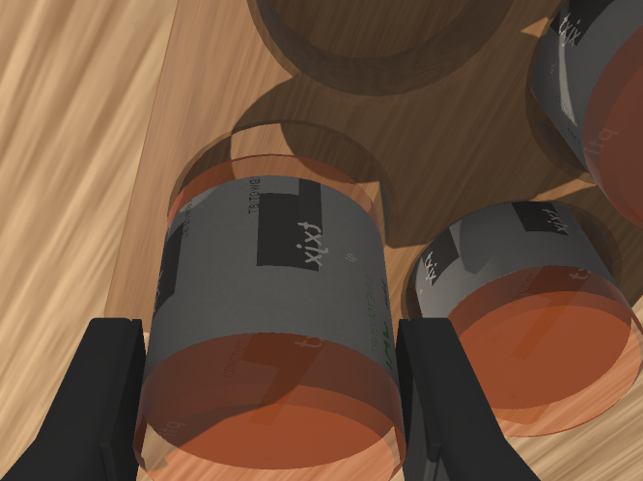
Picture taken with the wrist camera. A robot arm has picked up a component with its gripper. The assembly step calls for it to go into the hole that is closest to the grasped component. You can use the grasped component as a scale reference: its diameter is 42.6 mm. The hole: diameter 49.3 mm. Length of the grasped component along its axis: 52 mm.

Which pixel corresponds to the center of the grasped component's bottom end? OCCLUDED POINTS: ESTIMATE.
(273, 231)
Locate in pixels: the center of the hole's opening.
(283, 228)
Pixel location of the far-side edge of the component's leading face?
(275, 293)
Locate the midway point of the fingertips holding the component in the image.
(270, 360)
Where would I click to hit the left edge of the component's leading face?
(178, 231)
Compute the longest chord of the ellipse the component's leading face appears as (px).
191 px
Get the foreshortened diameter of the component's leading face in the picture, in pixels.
137 px
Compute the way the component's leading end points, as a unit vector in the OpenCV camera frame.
[0.02, -0.77, 0.63]
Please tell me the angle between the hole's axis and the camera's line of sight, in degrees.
33°
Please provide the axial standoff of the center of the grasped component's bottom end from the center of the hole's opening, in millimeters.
15.1 mm
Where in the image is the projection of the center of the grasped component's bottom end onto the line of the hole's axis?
(283, 267)
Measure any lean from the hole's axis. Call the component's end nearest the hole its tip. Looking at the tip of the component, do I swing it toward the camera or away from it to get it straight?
Away
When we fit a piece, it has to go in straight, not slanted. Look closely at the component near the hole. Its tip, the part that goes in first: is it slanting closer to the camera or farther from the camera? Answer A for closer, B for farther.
A
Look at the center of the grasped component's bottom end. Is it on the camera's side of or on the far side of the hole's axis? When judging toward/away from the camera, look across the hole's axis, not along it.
Camera's side
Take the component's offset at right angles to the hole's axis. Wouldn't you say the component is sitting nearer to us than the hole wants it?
Yes
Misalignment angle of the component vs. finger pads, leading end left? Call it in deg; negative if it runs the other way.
-1
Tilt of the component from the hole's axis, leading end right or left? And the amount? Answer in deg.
Right, 1°
